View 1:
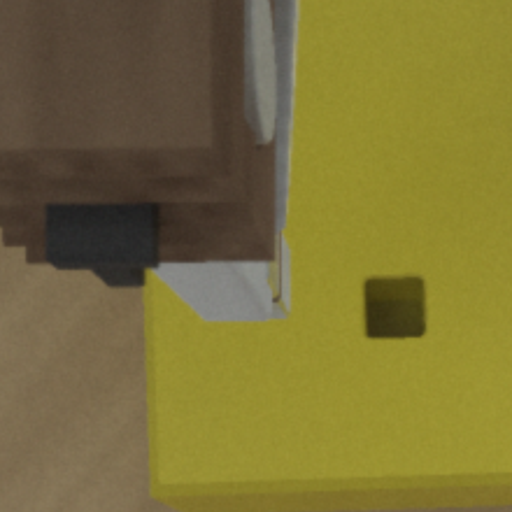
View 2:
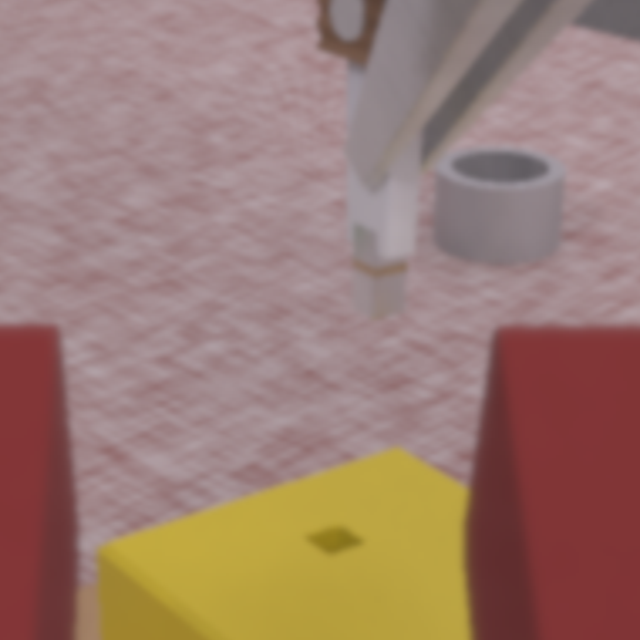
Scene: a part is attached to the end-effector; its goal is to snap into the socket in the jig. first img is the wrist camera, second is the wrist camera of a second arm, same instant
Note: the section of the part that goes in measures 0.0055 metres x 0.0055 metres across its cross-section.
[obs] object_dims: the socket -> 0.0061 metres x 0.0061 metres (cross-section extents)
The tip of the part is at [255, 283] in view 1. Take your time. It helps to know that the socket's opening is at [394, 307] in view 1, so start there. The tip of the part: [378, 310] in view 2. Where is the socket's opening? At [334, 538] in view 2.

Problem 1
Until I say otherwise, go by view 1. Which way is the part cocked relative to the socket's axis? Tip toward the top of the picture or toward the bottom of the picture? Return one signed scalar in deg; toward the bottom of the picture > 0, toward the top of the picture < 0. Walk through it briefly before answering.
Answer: Tip at [255, 283]
30 mm back along its center line: [169, 145]
If it were straight, that would be at [188, 124]
The difference has a component of 20.5 px toward the bottom of the picture
At about 19.15 px/mm, that's 20.5 / 19.15 = 1.1 mm
Its tail end leans asin(1.1 / 30) = 2° that way, so its tip points toward the top of the picture
=> -2
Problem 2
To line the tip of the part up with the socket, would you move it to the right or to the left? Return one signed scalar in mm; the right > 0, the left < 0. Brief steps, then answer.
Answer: Tip at [255, 283], socket at [394, 307]
Gap along the axis ≈ 29.4 mm
Pushed straight in, it lands at [289, 364]
Its miss has a component of 104.7 px to the left
Scale that way ≈ 9.87 px/mm
Offset = 104.7 / 9.87 = 10.6 mm
=> 10.6
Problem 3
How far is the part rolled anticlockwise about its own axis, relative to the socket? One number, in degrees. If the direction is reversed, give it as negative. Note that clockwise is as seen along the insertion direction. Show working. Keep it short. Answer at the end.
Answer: Across its tip, its midline runs from [220, 284] to [291, 283]
Matched to the socket, that would run from [220, 285] to [291, 282]
So it's rolled about 2° clockwise
=> -2
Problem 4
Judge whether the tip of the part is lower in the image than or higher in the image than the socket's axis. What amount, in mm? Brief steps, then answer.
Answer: Tip at [255, 283], socket at [394, 307]
Gap along the axis ≈ 29.4 mm
Pushed straight in, it lands at [289, 364]
Its miss has a component of 56.9 px toward the bottom of the picture
Scale that way ≈ 9.89 px/mm
Offset = 56.9 / 9.89 = 5.8 mm
=> lower, 5.8 mm
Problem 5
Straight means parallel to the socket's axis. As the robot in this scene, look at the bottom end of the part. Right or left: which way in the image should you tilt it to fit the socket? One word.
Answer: left
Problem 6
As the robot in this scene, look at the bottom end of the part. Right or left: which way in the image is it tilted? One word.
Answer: right
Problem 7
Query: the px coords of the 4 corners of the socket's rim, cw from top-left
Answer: [363, 278], [423, 276], [425, 336], [365, 338]
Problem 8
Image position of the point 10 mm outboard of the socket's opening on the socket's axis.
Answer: [394, 279]
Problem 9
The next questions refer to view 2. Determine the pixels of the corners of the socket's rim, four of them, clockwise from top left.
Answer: [303, 536], [339, 523], [365, 541], [329, 554]
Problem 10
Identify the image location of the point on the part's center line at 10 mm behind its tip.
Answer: [380, 239]
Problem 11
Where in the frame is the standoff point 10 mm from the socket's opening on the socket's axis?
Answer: [335, 474]
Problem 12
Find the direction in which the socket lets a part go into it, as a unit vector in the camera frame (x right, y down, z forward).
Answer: [-0.01, 0.87, 0.49]
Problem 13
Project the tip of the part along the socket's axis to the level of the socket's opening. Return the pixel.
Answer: [372, 501]
